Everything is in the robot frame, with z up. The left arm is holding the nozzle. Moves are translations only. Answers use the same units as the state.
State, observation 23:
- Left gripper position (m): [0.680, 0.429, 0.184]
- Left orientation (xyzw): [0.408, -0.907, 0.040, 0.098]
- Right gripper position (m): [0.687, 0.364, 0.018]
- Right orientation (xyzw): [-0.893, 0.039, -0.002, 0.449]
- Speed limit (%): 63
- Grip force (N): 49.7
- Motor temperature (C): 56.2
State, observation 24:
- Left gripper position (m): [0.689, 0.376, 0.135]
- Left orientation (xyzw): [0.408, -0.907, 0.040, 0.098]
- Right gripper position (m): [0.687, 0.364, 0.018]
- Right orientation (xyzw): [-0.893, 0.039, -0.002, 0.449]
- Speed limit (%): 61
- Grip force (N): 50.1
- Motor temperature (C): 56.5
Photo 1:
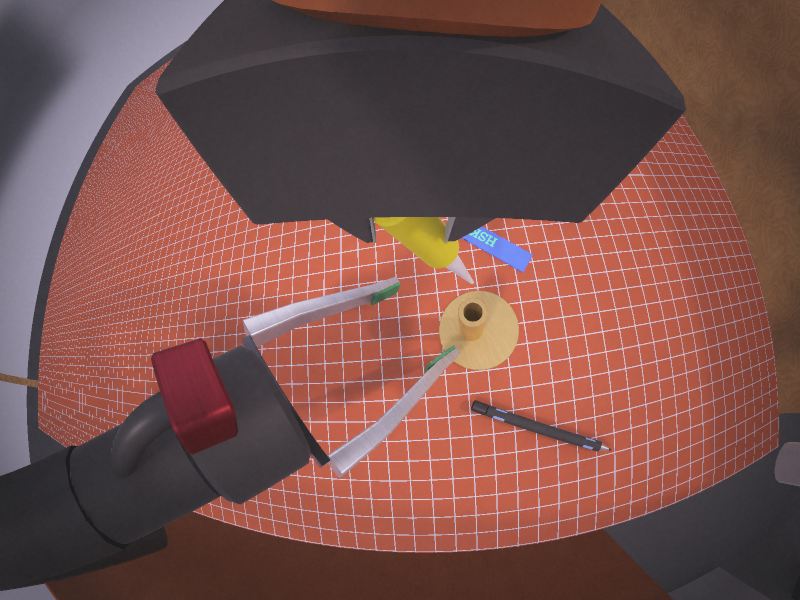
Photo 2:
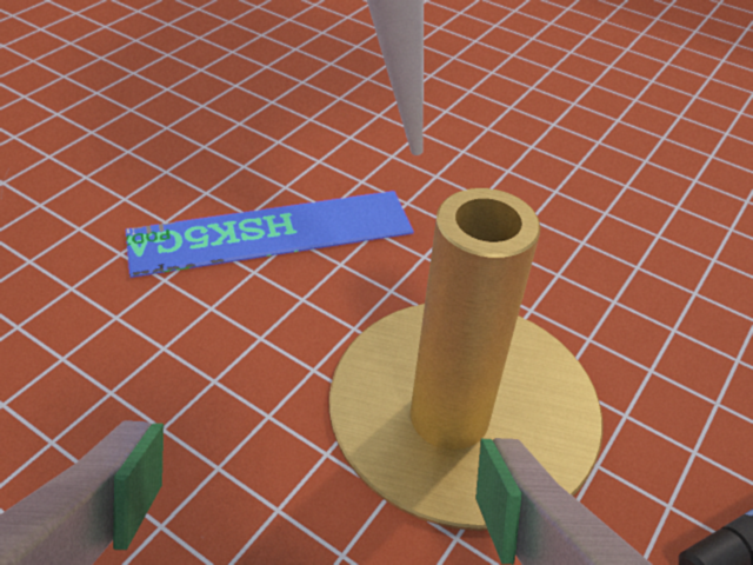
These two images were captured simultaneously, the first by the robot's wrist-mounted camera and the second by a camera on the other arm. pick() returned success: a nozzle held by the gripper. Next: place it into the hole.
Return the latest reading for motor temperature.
56.5 C
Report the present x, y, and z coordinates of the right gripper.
[0.687, 0.364, 0.018]
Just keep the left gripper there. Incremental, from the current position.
[0.000, 0.000, 0.000]
